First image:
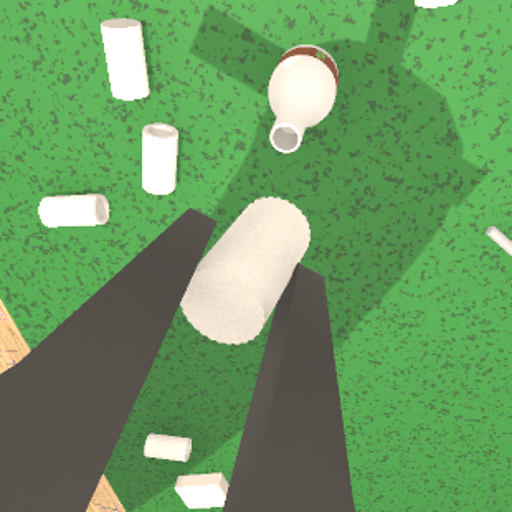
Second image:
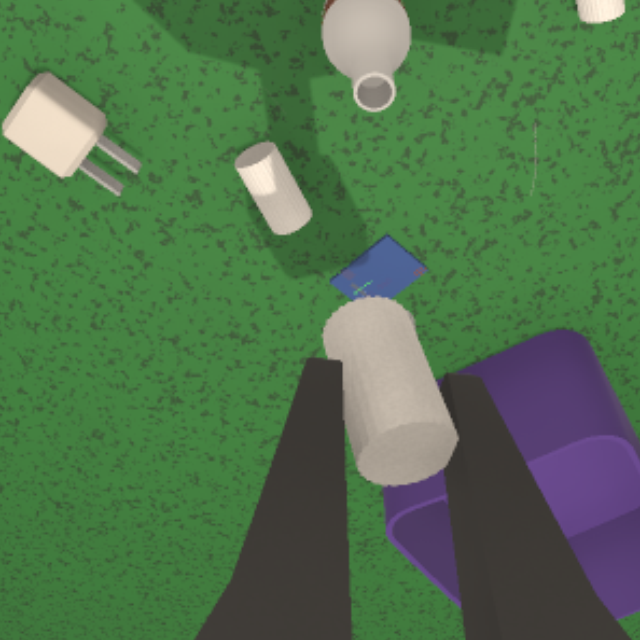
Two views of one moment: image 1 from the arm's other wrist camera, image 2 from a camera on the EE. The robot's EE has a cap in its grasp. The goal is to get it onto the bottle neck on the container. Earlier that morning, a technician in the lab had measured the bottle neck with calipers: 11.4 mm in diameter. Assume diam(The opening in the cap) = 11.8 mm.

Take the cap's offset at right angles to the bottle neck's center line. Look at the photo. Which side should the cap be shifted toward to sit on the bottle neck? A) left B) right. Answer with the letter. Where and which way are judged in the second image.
B
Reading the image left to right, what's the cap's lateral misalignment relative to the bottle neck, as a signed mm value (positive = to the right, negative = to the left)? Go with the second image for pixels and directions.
-6.8 mm
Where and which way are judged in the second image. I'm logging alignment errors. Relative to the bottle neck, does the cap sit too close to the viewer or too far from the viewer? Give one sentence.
It sits too far from the viewer.
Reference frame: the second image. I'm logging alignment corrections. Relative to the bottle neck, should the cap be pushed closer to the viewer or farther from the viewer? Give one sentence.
It should be pushed closer to the viewer.
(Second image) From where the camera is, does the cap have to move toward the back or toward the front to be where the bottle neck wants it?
front
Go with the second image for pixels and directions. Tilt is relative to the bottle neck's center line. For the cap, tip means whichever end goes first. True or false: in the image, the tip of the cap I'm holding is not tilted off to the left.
False
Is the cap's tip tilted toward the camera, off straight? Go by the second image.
Yes.
